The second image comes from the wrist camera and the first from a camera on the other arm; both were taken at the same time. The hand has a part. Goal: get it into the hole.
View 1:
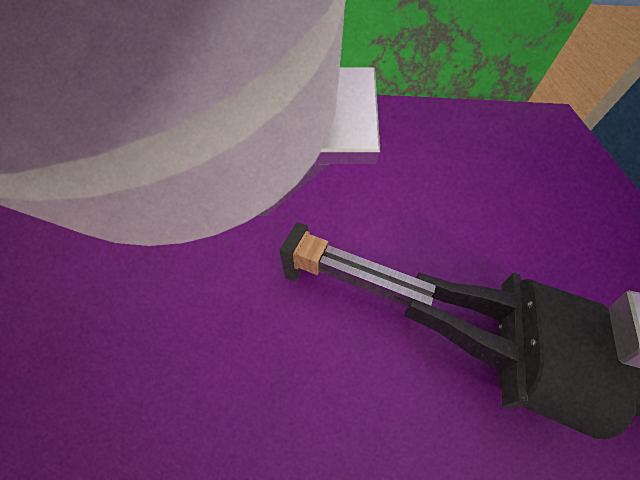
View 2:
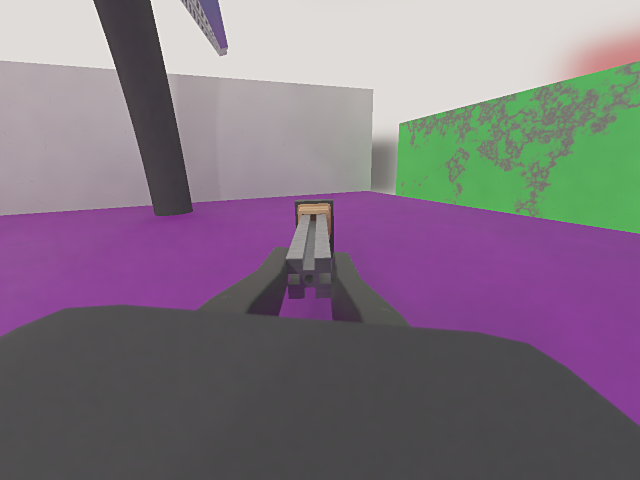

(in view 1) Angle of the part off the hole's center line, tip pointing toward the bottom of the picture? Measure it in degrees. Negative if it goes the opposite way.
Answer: -0.1

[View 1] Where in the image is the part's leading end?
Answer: (323, 258)

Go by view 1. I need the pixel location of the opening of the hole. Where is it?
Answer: (322, 258)

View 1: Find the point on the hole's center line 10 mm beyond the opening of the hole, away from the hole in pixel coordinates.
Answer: (332, 262)

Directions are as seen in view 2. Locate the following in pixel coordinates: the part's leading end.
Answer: (314, 226)

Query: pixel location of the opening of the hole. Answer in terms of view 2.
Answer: (314, 225)

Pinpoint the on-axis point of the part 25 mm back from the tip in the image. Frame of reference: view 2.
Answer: (313, 234)

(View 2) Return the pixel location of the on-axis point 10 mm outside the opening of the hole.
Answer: (313, 228)

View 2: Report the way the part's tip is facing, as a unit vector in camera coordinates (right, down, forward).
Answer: [0.00, -0.29, 0.96]

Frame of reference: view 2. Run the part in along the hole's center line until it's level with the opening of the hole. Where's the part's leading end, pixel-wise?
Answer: (314, 225)

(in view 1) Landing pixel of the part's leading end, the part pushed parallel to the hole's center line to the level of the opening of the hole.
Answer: (322, 258)

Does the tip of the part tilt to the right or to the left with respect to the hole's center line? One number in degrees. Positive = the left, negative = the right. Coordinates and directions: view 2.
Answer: 0.1
